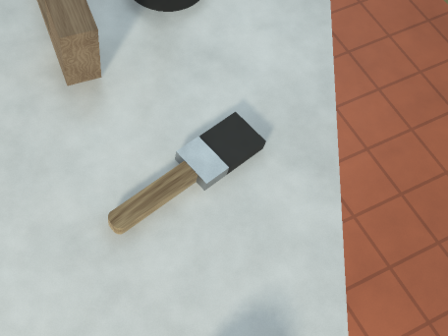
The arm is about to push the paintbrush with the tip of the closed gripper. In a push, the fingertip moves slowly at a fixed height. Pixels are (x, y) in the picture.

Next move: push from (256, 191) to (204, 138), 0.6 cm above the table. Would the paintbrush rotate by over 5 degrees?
Yes.
